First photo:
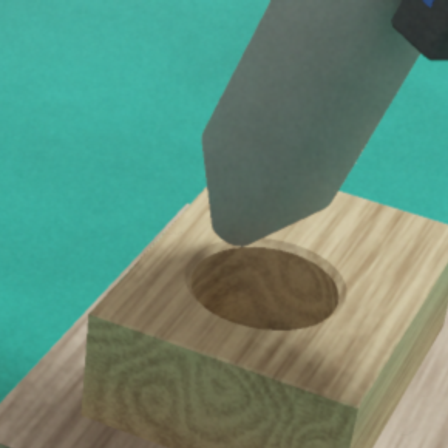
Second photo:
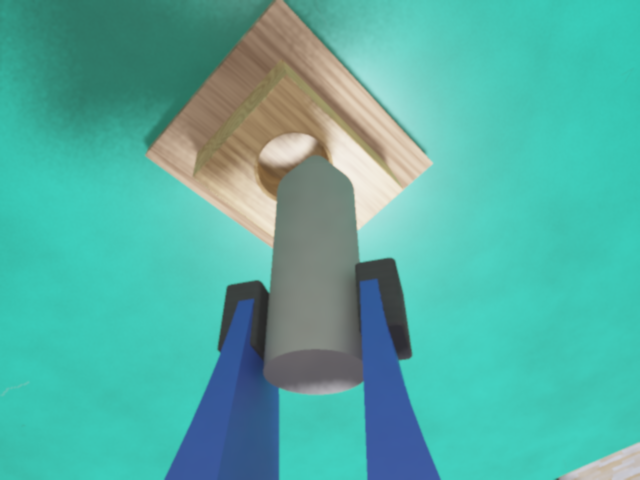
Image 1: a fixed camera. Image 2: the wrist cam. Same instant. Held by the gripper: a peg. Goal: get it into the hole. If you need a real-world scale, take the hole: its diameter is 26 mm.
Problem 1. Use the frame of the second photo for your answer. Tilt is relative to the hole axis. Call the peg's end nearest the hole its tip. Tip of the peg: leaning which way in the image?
Right
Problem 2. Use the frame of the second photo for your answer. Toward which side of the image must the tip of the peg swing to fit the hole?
Left
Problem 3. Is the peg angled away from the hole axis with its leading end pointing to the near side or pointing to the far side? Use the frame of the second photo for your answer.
near side
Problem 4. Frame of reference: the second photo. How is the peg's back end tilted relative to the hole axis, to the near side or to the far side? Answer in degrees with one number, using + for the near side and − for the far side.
-14
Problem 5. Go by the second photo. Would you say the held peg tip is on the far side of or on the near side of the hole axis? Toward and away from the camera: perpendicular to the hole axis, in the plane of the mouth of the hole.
near side
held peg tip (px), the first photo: (231, 232)
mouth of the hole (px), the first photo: (265, 282)
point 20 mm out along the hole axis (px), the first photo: (281, 182)
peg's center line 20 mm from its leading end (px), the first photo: (282, 140)
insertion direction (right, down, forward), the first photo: [-0.08, 0.79, 0.61]
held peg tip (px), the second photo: (315, 163)
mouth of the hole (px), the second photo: (294, 169)
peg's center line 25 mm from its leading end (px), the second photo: (315, 217)
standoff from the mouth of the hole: 6.5 mm
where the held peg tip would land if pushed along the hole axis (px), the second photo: (313, 156)
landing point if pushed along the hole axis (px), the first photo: (226, 263)
